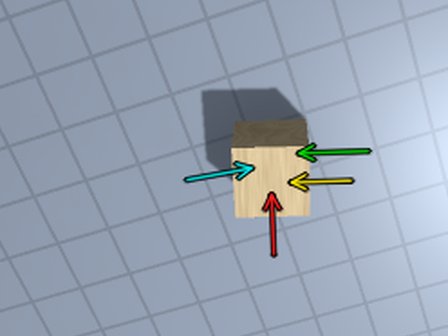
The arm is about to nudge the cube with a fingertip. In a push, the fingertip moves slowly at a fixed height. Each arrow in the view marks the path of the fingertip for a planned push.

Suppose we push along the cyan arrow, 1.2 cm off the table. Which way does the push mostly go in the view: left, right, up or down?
right

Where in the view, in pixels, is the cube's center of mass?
(271, 167)

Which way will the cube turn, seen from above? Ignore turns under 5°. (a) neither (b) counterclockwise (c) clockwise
a
